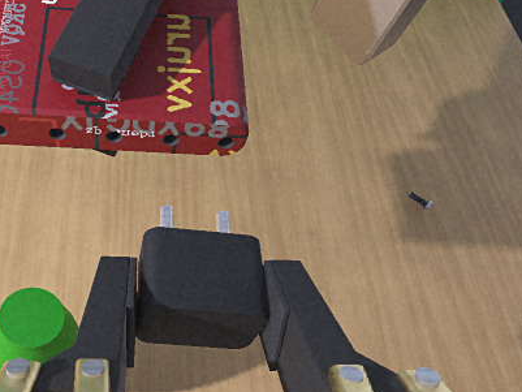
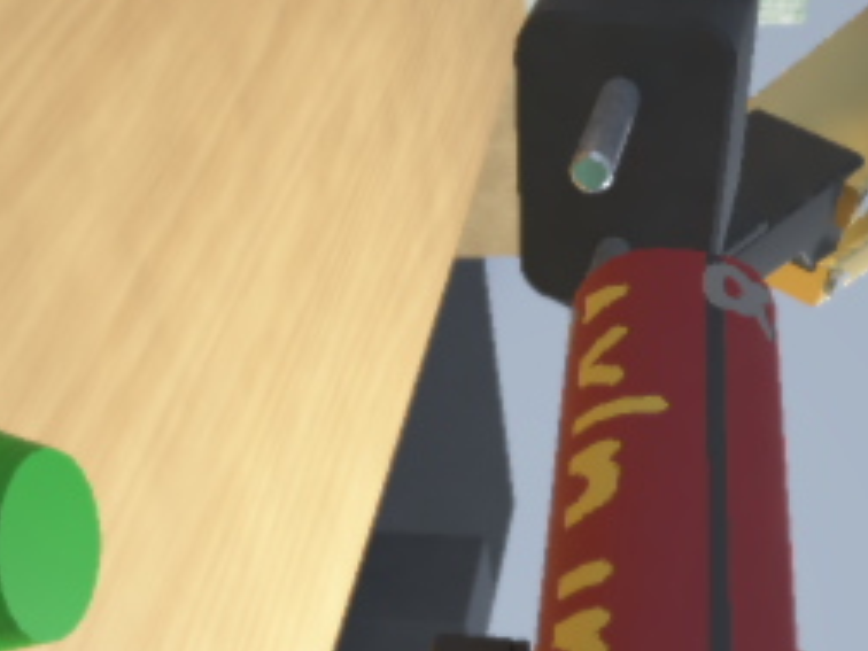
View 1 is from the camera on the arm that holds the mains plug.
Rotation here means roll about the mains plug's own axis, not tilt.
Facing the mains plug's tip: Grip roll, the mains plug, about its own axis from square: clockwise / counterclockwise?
counterclockwise
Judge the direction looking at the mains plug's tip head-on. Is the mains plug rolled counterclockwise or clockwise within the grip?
counterclockwise
